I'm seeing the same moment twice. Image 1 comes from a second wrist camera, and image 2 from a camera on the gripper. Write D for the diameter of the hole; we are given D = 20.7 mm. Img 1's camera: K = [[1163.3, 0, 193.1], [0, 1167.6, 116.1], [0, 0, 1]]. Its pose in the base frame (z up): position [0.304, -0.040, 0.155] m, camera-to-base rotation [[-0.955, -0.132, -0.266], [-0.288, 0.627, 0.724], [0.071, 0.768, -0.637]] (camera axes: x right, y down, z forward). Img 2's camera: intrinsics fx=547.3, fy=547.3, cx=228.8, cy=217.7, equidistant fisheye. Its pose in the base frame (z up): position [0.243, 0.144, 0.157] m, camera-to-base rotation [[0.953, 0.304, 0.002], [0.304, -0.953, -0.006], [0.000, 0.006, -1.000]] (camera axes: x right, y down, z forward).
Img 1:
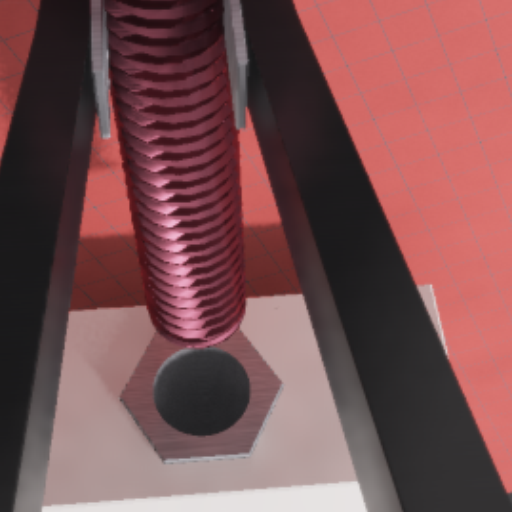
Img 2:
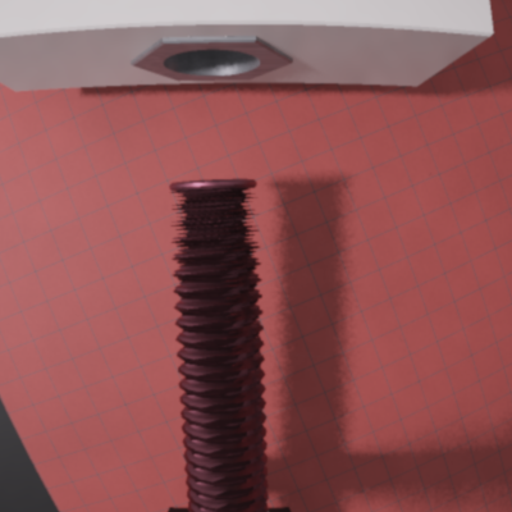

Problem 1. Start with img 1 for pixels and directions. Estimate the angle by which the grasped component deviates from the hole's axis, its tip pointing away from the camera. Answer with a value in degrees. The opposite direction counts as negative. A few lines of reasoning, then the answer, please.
If it were straight, the grasped component would be seen about 30° from end-on
It's seen about 31° from end-on
Its back end leans 31 - 30 = 1° further from the camera, so its tip points nearer to the camera
Answer: -1
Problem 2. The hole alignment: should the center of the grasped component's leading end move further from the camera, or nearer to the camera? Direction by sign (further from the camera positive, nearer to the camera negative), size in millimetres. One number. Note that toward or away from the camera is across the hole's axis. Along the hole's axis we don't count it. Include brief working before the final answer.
Img 1: tip at [197, 307], hole at [201, 389]
Img 2: tip at [212, 181], hole at [211, 63]
Let g be the gap along the axis, d the offset away from img 1's camera, and s the offset to the right in img 1
s ≈ -0.1 mm
In img 1 it looks 15.9 mm out along the axis: 0.44 g + 0.9 d = 15.9
In img 2 it looks 25.5 mm out along the axis: 0.96 g + 0.27 d = 25.5
Solving: g = 25.0 mm, d = 5.4 mm
Answer: -5.4
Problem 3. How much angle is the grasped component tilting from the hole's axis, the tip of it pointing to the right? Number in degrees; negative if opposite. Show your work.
Tip at [197, 307]
50 mm back along its center line: [179, 147]
If it were straight, that would be at [190, 151]
The difference has a component of 10.1 px to the left
At about 6.07 px/mm, that's 10.1 / 6.07 = 1.7 mm
Its back end leans asin(1.7 / 50) = 2° that way, so its tip points to the right
Answer: 2
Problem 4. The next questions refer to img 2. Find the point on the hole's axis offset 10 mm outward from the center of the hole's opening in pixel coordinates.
[211, 109]
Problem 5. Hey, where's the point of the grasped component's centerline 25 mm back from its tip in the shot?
[217, 294]
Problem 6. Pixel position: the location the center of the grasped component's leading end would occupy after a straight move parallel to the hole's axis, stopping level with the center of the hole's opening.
[212, 70]
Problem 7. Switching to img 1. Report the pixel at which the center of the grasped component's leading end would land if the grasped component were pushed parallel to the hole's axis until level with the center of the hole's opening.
[199, 367]
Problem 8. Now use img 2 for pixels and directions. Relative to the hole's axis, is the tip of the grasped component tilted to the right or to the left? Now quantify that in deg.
2° left
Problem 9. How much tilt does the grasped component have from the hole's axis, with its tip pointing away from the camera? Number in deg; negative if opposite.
-1
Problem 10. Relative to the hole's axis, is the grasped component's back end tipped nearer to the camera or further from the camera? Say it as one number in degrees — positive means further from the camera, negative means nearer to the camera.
1
